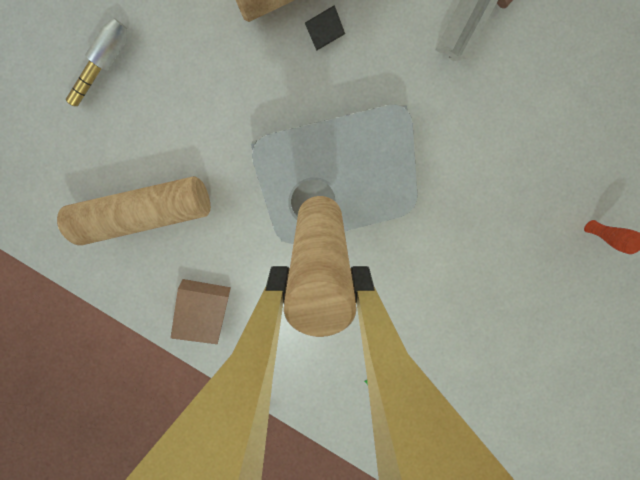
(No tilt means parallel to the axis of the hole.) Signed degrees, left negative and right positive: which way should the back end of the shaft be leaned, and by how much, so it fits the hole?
+9°
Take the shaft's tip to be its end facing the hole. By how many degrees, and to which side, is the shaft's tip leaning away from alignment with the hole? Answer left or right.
9 degrees, right
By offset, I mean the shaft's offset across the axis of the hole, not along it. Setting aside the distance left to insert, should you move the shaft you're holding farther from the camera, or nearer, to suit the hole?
Nearer
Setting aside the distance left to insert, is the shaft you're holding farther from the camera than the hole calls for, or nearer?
Farther
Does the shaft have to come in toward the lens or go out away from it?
in
